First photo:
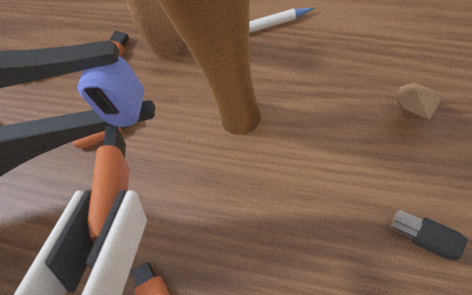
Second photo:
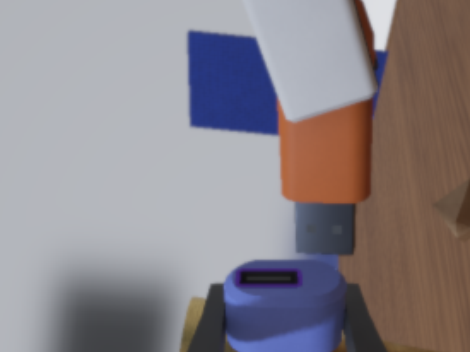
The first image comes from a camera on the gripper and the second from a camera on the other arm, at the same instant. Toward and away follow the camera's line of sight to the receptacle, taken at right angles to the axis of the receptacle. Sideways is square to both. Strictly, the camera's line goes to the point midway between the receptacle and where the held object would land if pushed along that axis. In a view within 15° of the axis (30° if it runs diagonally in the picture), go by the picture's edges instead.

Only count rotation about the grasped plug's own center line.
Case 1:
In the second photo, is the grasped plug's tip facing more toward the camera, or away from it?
Away
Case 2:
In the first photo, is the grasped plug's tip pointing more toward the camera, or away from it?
Away
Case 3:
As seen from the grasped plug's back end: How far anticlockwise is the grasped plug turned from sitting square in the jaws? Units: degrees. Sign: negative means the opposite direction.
-5
